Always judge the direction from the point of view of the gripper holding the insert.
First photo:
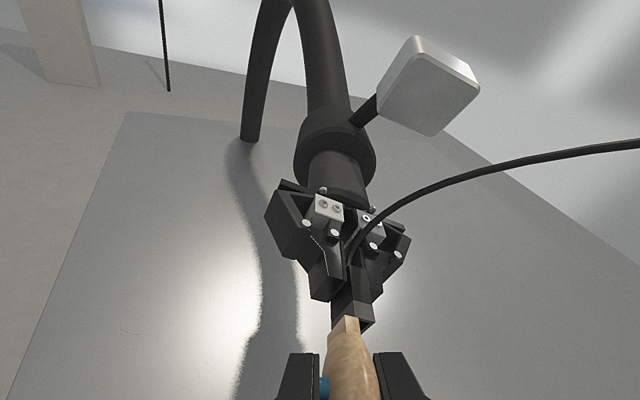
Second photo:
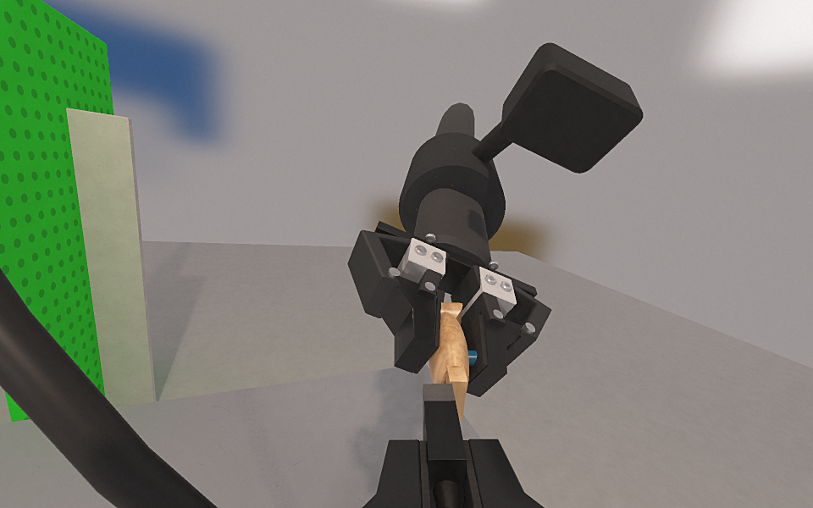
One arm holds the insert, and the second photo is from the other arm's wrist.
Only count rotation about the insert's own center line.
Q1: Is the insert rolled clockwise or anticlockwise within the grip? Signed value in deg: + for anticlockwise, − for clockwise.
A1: -22

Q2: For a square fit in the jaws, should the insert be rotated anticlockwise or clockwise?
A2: Anticlockwise

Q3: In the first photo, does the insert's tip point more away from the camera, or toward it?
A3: Away
